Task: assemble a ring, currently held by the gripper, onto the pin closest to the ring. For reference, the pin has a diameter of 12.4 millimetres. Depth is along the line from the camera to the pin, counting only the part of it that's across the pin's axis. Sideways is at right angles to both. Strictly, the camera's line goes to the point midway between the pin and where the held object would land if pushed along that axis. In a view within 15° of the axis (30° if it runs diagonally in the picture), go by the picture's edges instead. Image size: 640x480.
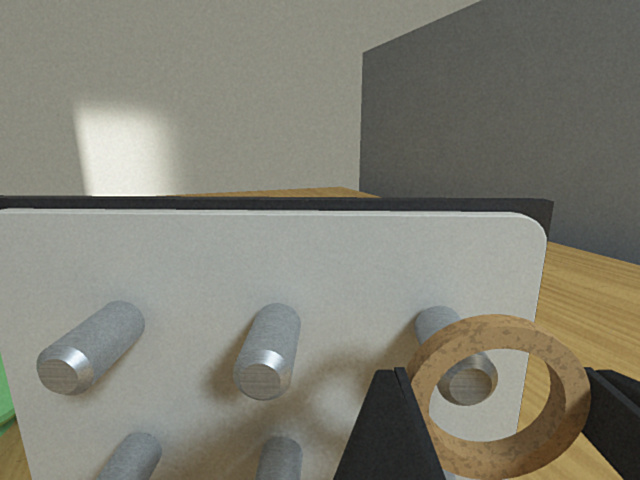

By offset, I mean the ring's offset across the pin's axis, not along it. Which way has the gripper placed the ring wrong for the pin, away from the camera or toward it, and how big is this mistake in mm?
Toward the camera, 4.2 mm.
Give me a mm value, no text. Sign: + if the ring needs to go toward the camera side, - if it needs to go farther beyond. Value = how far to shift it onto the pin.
-4.2
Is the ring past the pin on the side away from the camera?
No
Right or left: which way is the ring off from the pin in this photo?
It's off to the right.
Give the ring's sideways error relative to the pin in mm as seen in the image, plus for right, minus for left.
+2.1 mm
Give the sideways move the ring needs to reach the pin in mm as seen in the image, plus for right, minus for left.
-2.1 mm
